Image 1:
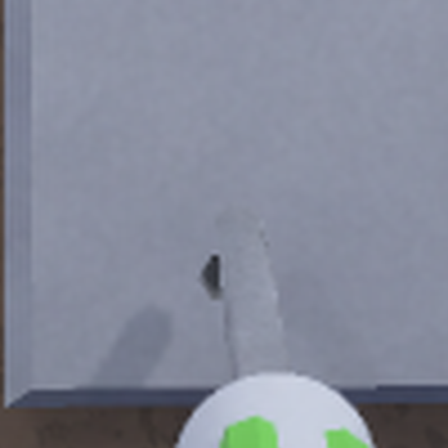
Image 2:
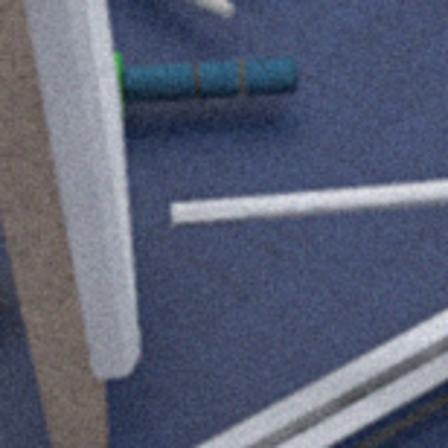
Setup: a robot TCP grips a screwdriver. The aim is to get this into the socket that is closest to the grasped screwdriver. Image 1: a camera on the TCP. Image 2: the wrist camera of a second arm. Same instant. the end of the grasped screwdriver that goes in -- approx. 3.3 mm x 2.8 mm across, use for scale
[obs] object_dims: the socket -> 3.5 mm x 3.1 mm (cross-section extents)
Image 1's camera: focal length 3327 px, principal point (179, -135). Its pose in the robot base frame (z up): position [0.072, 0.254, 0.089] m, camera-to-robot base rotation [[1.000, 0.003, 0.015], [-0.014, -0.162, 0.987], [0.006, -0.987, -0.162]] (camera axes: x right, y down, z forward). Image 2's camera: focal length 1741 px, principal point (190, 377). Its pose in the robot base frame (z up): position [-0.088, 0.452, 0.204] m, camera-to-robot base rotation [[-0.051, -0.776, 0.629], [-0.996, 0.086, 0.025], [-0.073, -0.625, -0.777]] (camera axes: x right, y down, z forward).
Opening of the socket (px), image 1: (225, 278)
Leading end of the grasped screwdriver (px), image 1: (239, 225)
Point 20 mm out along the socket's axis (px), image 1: (243, 373)
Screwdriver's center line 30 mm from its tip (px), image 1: (261, 379)
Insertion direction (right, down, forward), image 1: [-0.04, -0.16, 0.99]
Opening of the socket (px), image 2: (128, 251)
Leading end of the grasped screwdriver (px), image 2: (172, 216)
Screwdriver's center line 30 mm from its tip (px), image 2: (391, 197)
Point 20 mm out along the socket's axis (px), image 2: (272, 235)
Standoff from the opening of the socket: 6.6 mm
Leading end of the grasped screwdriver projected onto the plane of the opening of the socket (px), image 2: (124, 221)
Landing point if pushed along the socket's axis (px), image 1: (233, 198)
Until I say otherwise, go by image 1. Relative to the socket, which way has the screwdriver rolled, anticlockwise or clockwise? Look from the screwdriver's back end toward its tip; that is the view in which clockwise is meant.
Clockwise
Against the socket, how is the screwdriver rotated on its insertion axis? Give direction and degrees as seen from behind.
Clockwise 16.4°
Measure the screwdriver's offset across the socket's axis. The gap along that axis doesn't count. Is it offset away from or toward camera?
Toward
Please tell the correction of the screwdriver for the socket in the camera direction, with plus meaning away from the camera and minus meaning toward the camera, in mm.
+5.2 mm
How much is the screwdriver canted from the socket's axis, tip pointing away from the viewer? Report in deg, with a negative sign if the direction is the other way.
-0.4
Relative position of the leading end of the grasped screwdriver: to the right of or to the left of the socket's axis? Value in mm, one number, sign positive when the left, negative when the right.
-1.6
